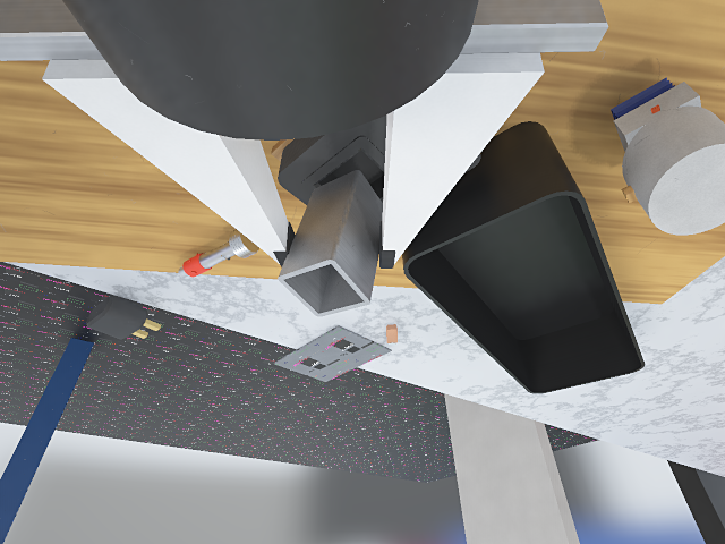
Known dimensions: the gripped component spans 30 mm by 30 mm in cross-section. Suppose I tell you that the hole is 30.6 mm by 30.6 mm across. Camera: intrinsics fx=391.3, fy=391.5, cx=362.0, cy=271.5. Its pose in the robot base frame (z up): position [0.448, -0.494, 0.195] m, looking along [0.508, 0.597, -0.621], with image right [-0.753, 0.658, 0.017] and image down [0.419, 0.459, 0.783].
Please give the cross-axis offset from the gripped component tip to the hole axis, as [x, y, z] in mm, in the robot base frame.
[-5.9, 0.1, 0.0]

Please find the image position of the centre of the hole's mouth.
(358, 187)

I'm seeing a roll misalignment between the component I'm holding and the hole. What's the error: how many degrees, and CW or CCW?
9° CW

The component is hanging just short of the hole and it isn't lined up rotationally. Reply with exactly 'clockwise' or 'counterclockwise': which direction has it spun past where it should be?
clockwise

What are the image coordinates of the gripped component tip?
(350, 201)

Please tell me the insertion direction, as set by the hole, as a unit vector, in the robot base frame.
[0.00, 0.00, -1.00]

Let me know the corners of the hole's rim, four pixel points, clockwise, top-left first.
(318, 185), (361, 152), (398, 188), (356, 216)

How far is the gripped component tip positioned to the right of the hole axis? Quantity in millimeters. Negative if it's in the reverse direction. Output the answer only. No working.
-4

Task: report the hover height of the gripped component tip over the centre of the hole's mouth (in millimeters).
7 mm

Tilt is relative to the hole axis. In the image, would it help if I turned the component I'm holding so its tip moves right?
No

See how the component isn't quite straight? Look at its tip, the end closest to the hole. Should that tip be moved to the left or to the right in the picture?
Left

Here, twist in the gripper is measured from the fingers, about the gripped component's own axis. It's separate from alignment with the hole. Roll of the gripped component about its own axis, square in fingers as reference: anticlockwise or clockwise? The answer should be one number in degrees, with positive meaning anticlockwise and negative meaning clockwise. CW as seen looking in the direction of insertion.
31

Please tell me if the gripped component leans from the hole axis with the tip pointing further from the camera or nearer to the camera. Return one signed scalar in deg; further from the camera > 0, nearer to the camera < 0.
4

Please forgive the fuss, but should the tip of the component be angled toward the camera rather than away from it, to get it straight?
Yes

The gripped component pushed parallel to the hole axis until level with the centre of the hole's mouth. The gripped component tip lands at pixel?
(350, 192)

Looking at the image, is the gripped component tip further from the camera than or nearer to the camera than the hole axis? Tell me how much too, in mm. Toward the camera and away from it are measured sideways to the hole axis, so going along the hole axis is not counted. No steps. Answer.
further, 4 mm

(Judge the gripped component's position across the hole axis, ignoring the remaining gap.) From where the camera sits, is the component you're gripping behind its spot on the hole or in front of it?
Behind

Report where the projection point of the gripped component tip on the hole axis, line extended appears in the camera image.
(358, 195)

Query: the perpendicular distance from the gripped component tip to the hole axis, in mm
6 mm
